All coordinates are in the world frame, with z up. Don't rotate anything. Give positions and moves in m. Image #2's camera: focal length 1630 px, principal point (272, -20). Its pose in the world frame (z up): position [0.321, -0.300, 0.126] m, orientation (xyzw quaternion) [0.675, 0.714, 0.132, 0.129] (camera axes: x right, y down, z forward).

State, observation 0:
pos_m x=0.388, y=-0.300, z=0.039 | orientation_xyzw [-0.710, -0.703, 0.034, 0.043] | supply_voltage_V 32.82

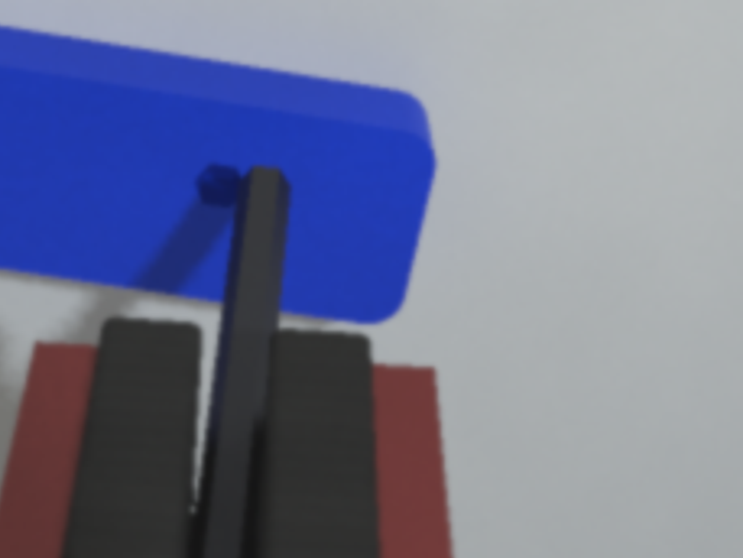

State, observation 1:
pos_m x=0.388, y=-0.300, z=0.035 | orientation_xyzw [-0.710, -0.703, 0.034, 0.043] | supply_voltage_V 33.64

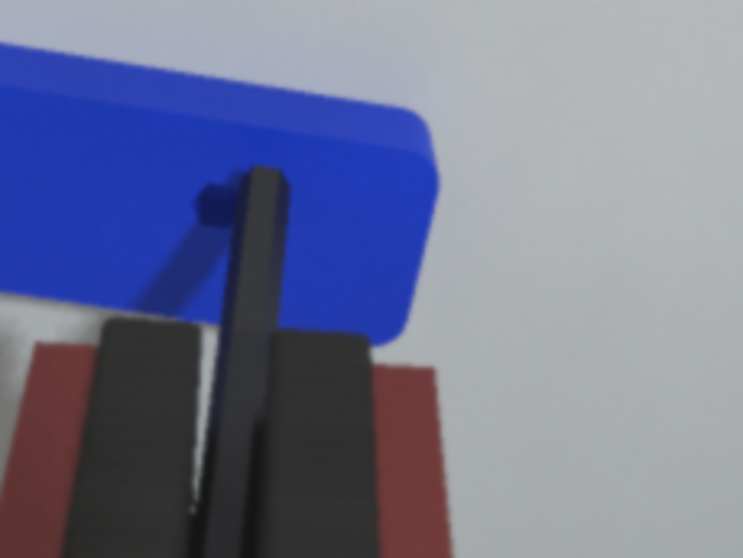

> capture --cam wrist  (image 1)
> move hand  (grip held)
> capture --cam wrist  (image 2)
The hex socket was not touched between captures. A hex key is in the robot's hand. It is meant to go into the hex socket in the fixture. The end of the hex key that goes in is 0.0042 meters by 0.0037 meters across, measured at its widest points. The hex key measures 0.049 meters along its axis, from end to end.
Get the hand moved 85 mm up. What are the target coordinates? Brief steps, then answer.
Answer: Now at x=0.388, y=-0.300, z=0.035
Move by x=0.000, y=0.000, z=0.085
x: 0.388 + 0.000 = 0.388
y: -0.300 + 0.000 = -0.300
z: 0.035 + 0.085 = 0.120
Answer: x=0.388, y=-0.300, z=0.120
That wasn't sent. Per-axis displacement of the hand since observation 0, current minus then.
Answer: x=0.000, y=0.000, z=-0.004
